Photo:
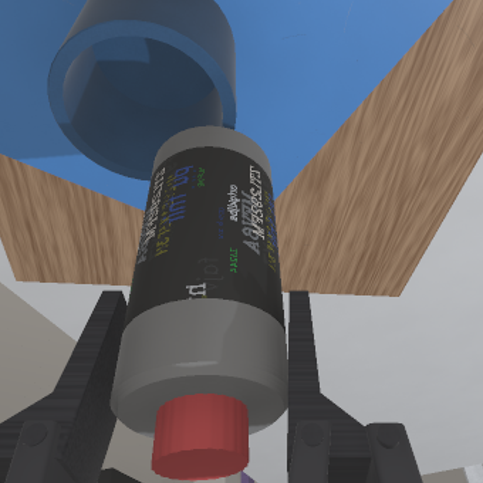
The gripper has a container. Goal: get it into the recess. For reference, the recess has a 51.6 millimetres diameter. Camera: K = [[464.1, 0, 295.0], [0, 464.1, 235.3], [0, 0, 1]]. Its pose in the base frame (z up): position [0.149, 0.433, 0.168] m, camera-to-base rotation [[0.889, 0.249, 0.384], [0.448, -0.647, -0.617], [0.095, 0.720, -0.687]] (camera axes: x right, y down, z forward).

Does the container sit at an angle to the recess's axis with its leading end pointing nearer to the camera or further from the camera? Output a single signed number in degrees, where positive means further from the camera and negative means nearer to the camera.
-1

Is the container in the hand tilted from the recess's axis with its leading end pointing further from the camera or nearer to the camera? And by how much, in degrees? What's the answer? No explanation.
Nearer, 1 deg

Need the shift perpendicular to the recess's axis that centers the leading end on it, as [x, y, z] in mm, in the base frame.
[-28.9, 13.9, 0.0]

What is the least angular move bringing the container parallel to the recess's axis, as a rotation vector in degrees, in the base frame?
[-1, 0, 0]

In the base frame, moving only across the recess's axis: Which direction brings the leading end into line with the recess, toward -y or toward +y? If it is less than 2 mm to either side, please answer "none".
+y

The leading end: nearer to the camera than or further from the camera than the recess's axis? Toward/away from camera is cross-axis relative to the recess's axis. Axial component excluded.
Further

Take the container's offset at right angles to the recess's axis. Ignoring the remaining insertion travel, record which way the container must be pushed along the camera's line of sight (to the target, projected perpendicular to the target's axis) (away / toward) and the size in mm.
Toward, 19.2 mm

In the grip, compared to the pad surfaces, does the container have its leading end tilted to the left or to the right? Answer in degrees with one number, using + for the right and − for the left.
-5
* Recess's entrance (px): [145, 112]
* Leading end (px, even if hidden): [213, 172]
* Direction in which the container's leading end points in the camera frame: [-0.09, -0.73, 0.68]
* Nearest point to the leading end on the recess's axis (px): [145, 115]
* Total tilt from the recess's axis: 1 deg
